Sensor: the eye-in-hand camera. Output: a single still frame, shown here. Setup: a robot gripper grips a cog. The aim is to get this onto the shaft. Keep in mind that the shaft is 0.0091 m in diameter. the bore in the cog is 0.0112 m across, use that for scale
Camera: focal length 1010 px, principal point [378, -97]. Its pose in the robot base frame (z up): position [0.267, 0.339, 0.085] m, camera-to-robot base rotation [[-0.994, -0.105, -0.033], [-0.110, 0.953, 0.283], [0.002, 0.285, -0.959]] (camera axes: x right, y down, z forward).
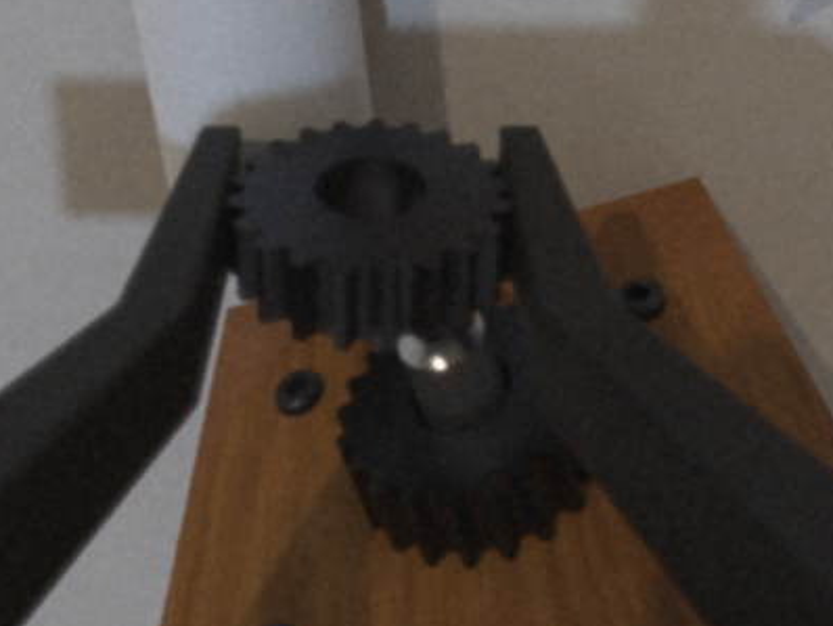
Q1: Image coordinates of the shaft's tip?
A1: [435, 319]
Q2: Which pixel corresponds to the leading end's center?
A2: [370, 255]
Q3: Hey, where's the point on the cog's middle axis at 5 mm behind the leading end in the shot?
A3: [370, 212]
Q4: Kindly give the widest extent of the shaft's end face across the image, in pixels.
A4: 50
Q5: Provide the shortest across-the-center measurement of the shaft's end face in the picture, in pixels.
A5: 33
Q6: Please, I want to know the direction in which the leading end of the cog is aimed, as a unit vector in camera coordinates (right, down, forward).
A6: [0.00, 0.96, 0.27]
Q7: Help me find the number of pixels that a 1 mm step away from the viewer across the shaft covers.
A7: 6.4
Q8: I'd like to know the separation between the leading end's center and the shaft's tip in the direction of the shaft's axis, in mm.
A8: 9.6
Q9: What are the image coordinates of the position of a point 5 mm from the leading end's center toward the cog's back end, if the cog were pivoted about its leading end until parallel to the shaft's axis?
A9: [355, 214]
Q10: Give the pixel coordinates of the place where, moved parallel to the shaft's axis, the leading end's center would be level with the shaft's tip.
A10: [399, 331]
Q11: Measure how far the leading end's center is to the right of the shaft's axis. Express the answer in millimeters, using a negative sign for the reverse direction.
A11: -3.8
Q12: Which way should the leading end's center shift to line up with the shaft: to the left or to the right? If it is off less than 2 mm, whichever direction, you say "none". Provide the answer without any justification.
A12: Right
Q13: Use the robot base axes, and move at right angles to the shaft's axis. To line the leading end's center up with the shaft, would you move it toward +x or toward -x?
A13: -x
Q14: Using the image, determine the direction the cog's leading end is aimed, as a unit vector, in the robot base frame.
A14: [-0.11, 0.99, 0.01]
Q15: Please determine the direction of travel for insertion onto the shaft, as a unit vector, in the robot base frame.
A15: [-0.41, 0.91, 0.00]
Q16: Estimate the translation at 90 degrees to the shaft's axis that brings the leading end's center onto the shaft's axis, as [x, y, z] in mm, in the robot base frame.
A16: [-3.5, -1.6, -0.4]
